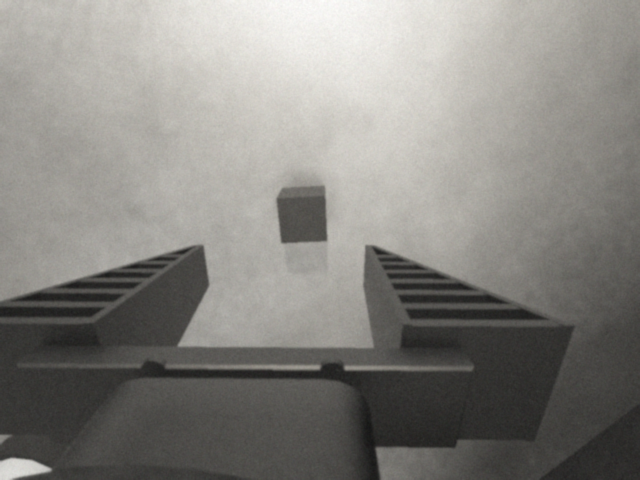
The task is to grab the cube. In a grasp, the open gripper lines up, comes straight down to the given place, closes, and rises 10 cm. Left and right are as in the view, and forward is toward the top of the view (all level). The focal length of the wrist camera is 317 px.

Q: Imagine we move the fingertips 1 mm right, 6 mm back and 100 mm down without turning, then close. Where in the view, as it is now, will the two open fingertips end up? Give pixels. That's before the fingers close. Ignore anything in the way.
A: (259, 209) and (348, 209)

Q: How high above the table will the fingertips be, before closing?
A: 7 mm

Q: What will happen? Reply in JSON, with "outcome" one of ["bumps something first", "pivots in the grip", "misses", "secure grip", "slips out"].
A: {"outcome": "secure grip"}
